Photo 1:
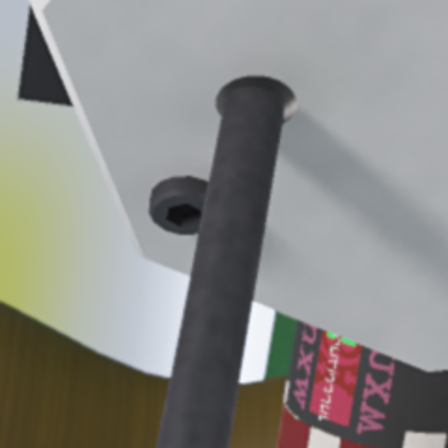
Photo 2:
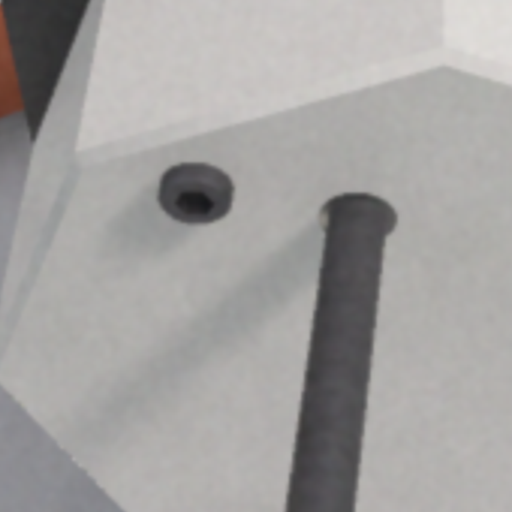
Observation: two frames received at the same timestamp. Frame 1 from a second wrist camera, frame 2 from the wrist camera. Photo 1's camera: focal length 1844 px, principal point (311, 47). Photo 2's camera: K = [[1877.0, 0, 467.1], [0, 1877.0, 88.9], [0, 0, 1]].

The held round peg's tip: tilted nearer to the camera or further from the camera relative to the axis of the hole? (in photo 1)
nearer
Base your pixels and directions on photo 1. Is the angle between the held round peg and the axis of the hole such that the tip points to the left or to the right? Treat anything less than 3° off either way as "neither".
right
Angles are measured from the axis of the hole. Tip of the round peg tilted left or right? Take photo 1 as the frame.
Right
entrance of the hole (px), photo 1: (256, 103)
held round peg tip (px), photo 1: (254, 107)
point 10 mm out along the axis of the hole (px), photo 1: (253, 210)
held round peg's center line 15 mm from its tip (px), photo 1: (224, 274)
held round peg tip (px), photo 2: (357, 221)
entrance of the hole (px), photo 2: (357, 218)
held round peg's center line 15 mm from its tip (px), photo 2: (337, 373)
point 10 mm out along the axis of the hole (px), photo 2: (351, 326)
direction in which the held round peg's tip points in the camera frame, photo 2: [0.04, -0.63, 0.77]
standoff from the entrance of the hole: 0.4 mm
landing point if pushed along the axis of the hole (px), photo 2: (357, 217)
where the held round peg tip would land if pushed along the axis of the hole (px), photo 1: (254, 103)
